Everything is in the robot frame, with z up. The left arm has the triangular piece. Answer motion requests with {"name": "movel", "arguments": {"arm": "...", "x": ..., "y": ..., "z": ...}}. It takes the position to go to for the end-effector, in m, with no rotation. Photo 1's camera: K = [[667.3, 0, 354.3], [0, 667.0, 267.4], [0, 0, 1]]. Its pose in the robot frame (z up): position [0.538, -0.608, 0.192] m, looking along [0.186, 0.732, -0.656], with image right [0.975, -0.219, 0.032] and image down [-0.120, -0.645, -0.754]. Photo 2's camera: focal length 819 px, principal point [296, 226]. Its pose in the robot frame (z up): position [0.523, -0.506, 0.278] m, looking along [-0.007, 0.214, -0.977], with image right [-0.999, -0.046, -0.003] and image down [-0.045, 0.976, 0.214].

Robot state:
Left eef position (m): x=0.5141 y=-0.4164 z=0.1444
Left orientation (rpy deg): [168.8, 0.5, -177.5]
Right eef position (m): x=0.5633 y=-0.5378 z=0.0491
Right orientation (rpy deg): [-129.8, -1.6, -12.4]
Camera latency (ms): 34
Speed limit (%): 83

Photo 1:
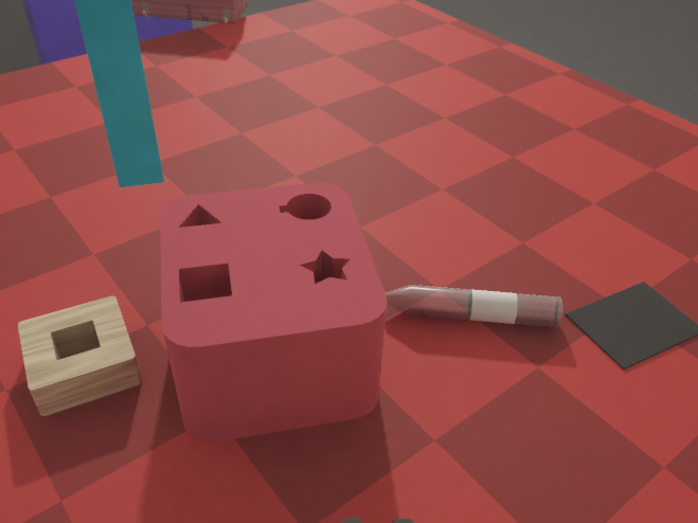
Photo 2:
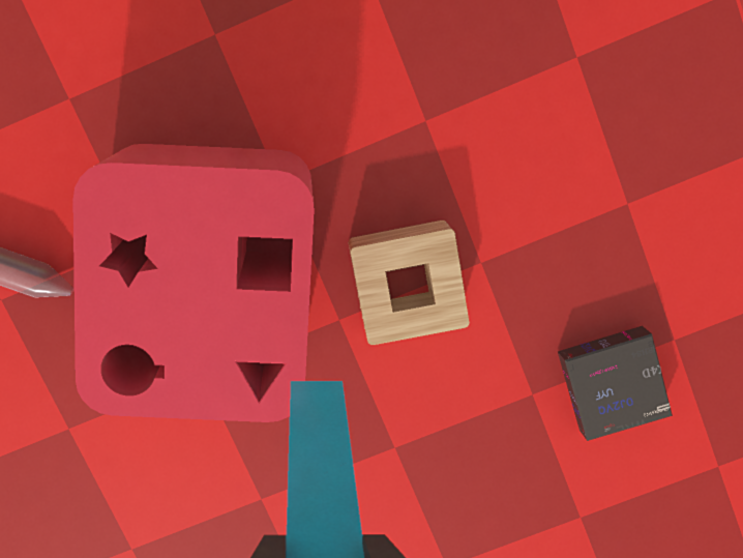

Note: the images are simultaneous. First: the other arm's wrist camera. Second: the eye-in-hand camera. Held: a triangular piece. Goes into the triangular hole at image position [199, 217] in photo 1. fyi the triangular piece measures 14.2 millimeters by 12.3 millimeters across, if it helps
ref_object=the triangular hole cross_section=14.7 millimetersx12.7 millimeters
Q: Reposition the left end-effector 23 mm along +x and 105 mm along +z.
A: {"name": "movel", "arguments": {"arm": "left", "x": 0.5371, "y": -0.4164, "z": 0.2494}}
